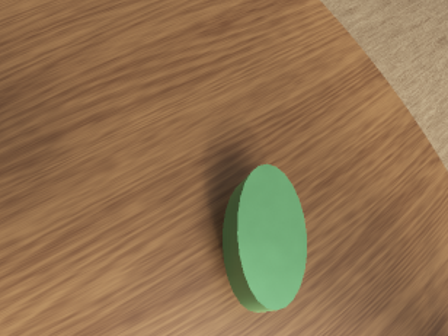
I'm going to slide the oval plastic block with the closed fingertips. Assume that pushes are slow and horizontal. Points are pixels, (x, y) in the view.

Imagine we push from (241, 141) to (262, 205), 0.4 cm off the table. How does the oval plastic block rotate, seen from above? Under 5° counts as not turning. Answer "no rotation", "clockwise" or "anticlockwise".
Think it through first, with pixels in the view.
In the view, it goes mostly down.
The center of mass is at (263, 239). Projected to the push's height, it's at (257, 242).
The push's line passes right of the center of mass.
Pushing down, right of the center of mass, turns it clockwise.
Answer: clockwise
